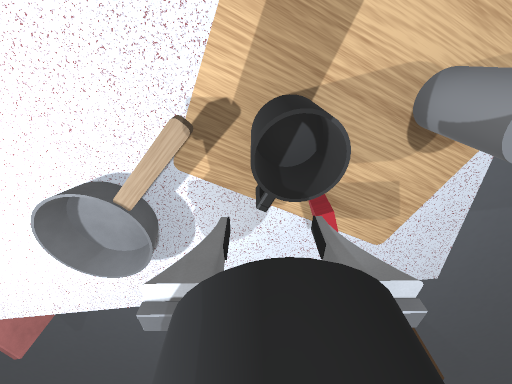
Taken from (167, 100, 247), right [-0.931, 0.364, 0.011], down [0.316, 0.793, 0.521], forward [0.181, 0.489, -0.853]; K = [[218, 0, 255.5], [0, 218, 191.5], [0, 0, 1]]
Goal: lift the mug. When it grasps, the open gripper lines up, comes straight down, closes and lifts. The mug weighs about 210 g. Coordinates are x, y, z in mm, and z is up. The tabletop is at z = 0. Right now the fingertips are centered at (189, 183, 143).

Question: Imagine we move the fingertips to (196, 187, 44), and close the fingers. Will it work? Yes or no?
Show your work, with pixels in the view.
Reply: Open fingertips: (234, 165) and (283, 164)
Their height above the table: 44 mm
Way in: clear.
The fingers overlap it by 32 mm from their tips.
Width at the pads: 10 mm
Once gripped, the pads press on it head-on.
Weight: about 210 g
Center of mass: (289, 148), 36 mm horizontally from the middle of where it's gripped
The pads can hold that.
Answer: Yes

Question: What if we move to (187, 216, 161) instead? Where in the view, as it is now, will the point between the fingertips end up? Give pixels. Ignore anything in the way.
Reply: (293, 278)

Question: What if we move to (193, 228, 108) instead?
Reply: (279, 235)

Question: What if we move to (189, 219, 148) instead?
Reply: (289, 266)

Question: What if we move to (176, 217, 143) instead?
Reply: (305, 253)

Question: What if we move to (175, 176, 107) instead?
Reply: (282, 177)

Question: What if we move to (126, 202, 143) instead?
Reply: (380, 214)

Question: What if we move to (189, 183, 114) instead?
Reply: (268, 197)

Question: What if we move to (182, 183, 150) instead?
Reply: (283, 227)
